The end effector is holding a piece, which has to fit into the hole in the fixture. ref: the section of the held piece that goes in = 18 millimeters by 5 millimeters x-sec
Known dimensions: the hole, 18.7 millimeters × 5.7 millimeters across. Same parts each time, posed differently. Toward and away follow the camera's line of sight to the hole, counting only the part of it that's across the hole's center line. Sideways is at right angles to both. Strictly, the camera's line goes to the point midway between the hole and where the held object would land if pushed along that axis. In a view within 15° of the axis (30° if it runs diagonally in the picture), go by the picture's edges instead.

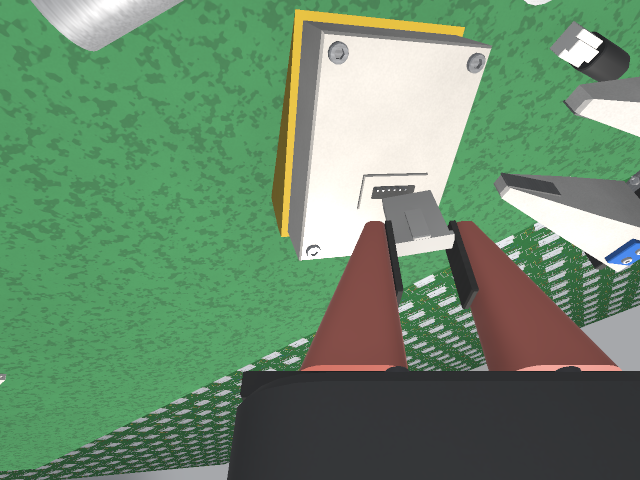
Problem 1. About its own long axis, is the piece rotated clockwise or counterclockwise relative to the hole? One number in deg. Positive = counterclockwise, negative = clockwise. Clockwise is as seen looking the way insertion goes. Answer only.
18.8
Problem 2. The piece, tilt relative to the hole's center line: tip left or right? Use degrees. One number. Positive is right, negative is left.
12.4
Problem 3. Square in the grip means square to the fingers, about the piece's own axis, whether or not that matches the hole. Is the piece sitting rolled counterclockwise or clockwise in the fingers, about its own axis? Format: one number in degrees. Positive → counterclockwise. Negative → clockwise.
12.2
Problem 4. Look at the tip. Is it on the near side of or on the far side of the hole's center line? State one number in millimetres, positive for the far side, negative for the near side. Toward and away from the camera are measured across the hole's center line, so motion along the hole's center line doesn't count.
-2
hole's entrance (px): (393,192)

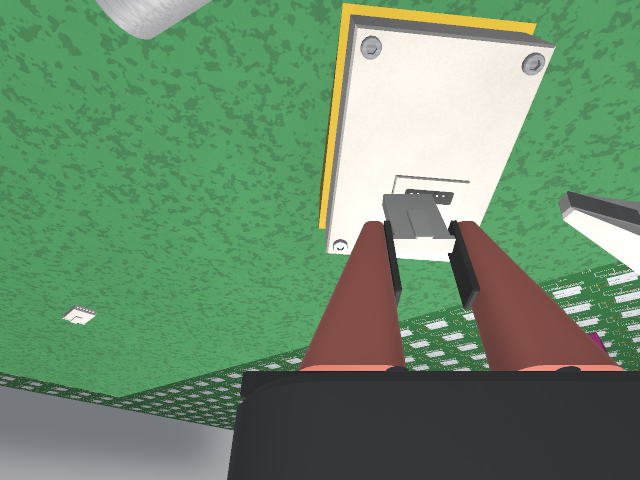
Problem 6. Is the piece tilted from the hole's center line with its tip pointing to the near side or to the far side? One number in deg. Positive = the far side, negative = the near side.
0.0
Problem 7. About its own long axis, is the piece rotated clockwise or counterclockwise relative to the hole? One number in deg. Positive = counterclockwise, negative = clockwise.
5.2
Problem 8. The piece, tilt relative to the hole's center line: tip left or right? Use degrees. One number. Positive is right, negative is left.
0.0
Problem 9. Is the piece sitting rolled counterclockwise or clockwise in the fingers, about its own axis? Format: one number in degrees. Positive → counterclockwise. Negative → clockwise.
0.0
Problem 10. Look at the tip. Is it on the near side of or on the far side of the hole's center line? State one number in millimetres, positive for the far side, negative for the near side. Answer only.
-5
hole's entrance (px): (428,197)

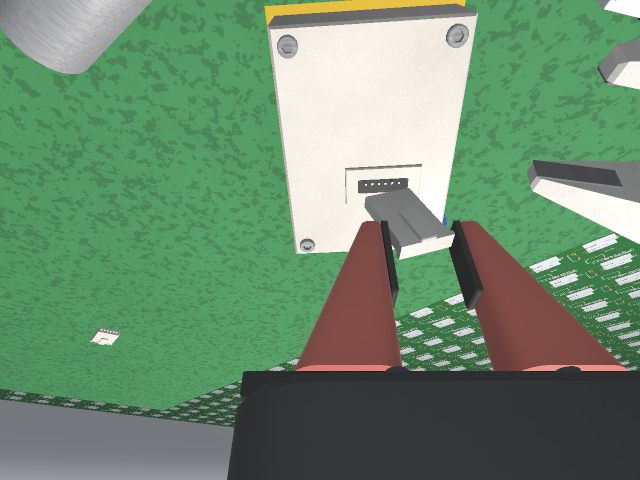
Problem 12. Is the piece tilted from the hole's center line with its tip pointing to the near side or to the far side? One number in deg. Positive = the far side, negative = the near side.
-11.1
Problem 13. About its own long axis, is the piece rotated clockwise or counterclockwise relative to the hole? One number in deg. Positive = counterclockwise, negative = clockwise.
-3.3
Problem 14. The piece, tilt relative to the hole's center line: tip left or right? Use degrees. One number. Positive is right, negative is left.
-17.0
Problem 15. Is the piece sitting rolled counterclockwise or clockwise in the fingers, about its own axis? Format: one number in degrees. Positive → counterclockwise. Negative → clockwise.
-0.8
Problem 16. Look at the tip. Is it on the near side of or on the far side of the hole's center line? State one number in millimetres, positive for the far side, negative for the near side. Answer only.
3
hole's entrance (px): (382,185)

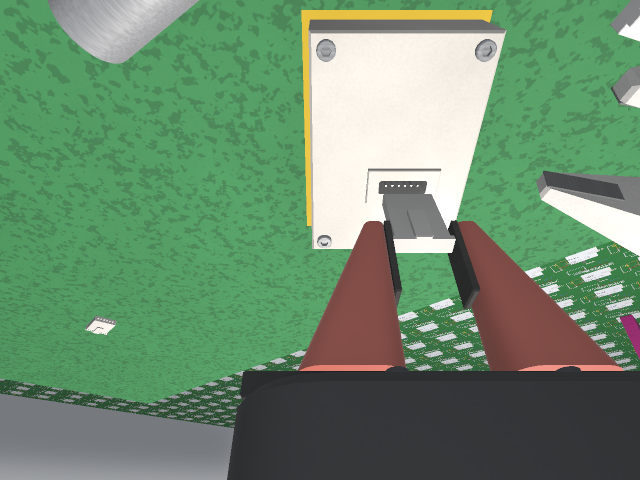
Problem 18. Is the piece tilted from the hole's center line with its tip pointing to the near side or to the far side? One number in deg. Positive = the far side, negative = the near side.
0.0
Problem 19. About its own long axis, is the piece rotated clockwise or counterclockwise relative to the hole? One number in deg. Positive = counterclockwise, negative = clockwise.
0.0
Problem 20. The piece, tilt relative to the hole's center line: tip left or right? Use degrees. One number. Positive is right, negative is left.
0.0
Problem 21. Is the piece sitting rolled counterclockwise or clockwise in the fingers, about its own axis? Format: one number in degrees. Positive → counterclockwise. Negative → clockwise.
0.0
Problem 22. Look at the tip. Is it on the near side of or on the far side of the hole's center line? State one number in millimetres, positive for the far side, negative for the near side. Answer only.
0
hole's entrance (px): (402,187)

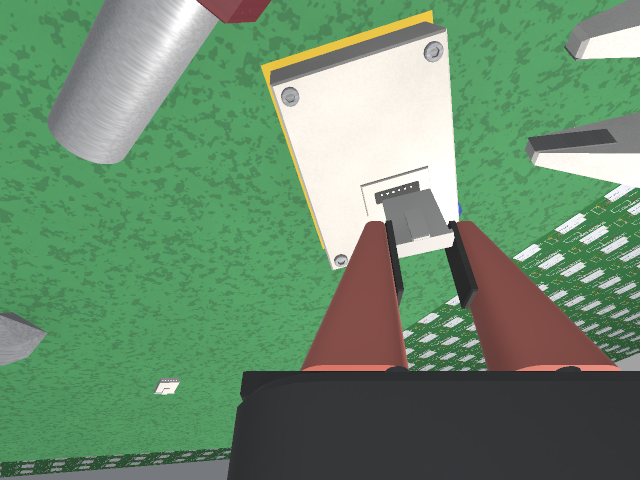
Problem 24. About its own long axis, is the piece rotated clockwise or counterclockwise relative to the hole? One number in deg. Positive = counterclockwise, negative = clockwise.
1.3
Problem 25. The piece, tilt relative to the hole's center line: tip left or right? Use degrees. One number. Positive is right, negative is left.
5.9
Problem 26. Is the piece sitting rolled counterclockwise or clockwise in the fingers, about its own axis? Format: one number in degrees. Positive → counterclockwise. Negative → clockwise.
16.6
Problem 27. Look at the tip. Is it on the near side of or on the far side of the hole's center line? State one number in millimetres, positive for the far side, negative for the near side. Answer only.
-4
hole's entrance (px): (397,192)

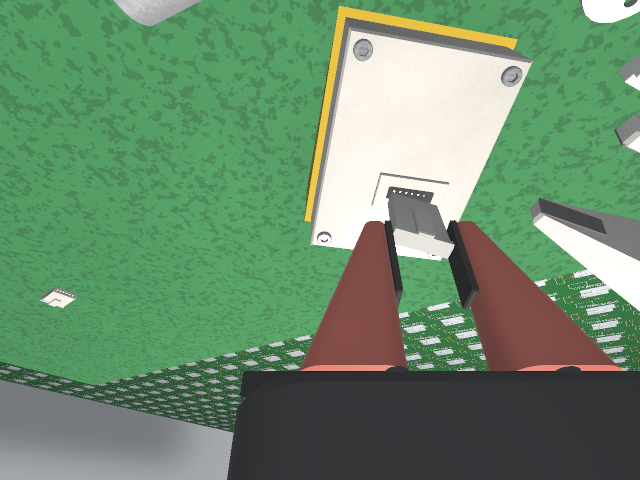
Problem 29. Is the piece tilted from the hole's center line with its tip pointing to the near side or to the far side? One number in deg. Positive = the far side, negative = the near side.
7.8
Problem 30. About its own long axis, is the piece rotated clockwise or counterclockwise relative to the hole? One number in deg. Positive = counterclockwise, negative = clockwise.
-5.6
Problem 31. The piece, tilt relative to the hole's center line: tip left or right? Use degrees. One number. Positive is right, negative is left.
2.4
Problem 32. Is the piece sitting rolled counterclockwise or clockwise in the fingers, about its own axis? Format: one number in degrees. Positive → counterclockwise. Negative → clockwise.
-14.9
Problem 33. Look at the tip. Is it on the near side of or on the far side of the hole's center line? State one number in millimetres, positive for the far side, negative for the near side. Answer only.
-3
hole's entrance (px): (409,195)
